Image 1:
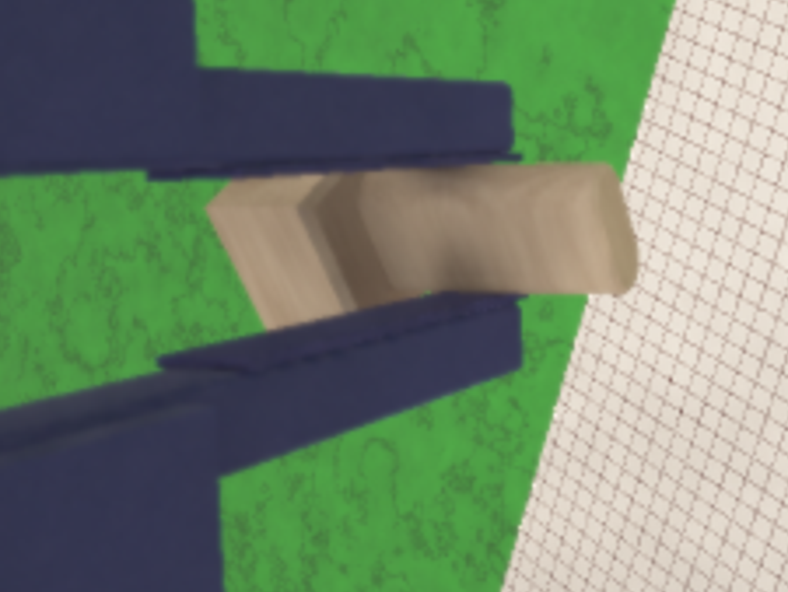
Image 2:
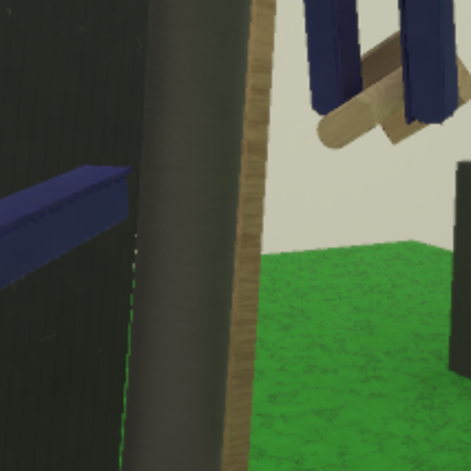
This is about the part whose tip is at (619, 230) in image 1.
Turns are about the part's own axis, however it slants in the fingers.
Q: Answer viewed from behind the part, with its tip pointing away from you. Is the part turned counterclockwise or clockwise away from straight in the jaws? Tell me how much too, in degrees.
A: clockwise, 32°
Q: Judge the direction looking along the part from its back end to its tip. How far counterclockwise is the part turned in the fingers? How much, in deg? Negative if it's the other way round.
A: -32
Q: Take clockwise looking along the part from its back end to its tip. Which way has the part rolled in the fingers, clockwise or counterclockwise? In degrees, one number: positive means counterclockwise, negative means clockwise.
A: -32
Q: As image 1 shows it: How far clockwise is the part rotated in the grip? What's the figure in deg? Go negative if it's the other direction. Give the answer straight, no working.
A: -32
